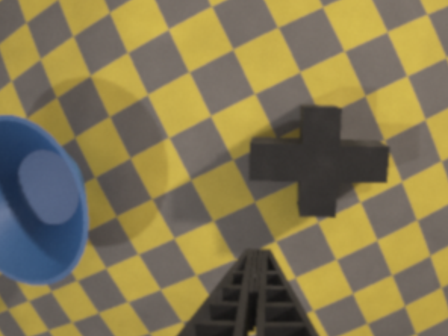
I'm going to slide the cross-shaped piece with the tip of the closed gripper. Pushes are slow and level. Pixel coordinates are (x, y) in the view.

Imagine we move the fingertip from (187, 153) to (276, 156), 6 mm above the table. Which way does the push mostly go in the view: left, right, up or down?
right

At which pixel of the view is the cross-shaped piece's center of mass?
(317, 159)

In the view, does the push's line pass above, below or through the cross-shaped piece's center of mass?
Through it

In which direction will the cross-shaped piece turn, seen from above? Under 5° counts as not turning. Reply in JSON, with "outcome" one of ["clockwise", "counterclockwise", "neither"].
{"outcome": "neither"}
